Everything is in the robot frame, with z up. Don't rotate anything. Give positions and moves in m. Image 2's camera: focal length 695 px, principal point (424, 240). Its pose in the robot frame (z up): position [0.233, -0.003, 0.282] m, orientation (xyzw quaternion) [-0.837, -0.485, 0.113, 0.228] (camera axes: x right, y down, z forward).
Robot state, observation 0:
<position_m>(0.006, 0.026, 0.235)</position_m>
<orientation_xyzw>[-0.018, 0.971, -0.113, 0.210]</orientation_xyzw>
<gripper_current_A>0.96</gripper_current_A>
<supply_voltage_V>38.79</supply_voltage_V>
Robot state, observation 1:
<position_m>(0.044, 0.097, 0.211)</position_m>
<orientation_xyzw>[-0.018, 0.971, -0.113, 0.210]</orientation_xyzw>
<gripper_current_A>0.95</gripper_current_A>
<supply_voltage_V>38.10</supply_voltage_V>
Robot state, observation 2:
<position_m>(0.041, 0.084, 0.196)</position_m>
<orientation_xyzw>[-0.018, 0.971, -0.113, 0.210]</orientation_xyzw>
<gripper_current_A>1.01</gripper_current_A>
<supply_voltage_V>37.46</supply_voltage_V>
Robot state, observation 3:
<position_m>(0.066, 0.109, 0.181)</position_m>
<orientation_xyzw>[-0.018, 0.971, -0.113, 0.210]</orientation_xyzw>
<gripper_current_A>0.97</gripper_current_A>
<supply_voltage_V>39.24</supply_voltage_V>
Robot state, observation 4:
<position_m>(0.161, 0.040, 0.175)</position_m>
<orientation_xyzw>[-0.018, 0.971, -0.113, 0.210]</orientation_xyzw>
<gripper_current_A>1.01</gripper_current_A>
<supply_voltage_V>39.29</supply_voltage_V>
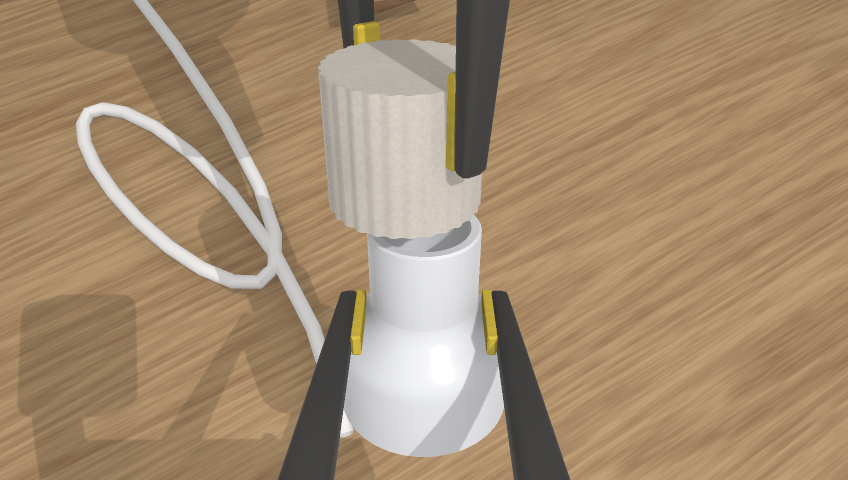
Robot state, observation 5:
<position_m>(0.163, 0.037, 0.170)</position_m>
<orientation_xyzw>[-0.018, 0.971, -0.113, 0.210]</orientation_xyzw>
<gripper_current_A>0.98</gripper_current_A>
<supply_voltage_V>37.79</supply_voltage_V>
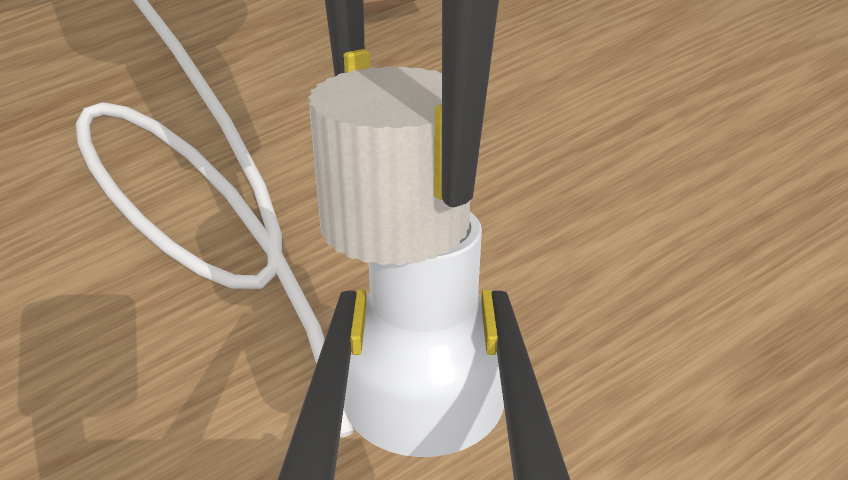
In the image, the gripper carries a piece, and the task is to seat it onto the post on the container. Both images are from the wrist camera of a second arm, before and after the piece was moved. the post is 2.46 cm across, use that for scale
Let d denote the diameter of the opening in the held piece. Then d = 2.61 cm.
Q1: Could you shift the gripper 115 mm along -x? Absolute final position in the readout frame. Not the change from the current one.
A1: (0.048, 0.037, 0.170)

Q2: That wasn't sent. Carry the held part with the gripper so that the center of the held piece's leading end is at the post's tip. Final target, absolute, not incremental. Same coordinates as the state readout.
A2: (0.164, 0.043, 0.166)

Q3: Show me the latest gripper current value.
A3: 0.98 A

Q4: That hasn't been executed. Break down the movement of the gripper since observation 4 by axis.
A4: (0.002, -0.003, -0.005)
